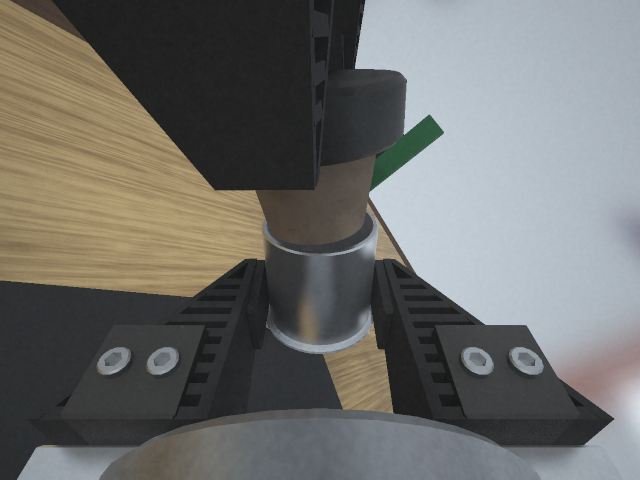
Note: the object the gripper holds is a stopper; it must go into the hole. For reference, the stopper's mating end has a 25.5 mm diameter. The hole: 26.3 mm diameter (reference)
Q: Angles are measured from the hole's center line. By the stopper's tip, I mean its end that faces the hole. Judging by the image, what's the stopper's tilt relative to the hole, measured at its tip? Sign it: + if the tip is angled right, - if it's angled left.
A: 4.2°
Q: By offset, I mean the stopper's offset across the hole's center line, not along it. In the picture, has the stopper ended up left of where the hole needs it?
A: Yes
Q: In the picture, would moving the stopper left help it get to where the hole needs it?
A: No
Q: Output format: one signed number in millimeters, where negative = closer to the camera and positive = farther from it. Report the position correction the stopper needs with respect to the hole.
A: 7.3
